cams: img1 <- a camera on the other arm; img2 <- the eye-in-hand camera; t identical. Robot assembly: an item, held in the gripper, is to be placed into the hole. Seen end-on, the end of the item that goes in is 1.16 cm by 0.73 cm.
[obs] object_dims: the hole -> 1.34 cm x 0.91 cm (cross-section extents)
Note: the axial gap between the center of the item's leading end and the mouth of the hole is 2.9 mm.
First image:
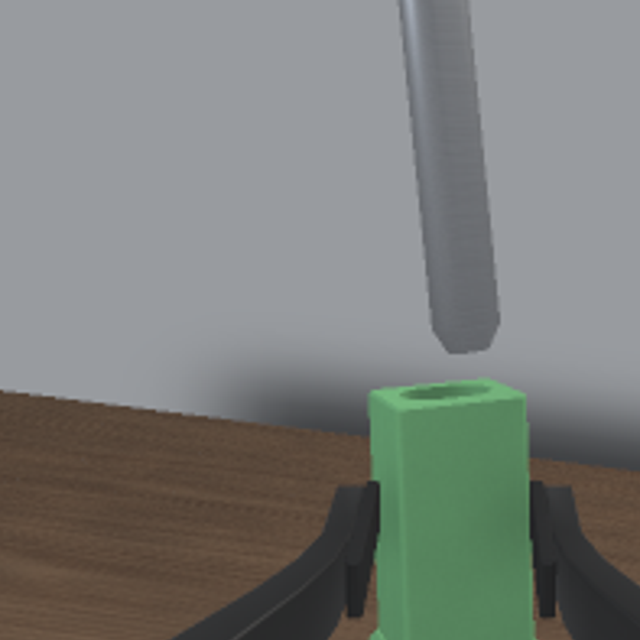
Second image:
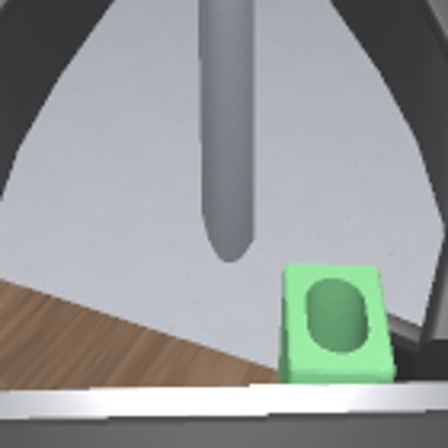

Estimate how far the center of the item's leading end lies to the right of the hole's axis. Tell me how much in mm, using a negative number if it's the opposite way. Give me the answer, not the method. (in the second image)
-17.1
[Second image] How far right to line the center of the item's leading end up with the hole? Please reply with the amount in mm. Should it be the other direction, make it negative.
17.1
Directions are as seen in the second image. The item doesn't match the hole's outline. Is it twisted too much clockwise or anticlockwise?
anticlockwise
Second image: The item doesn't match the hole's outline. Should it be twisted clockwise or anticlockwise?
clockwise
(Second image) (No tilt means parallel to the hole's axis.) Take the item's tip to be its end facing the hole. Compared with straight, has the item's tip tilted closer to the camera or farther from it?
Farther from the camera.
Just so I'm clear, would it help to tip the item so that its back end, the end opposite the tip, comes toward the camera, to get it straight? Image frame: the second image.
No
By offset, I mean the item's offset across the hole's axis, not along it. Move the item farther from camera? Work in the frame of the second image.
No
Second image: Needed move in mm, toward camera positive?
8.2 mm
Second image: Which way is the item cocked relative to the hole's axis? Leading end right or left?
Right
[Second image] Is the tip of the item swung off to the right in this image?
Yes.
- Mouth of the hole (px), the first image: [445, 391]
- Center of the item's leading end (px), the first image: [468, 351]
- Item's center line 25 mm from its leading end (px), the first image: [453, 194]
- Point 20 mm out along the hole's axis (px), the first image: [440, 252]
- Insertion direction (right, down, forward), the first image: [0.04, 1.00, 0.08]
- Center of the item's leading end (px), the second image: [228, 244]
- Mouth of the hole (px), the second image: [336, 314]
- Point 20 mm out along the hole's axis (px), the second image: [344, 197]
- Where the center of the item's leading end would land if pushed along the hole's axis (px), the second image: [227, 260]
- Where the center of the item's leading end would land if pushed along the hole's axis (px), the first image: [469, 369]
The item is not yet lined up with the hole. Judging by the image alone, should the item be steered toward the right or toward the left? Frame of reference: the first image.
Toward the left
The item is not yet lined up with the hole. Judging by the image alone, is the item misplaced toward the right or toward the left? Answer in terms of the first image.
Toward the right
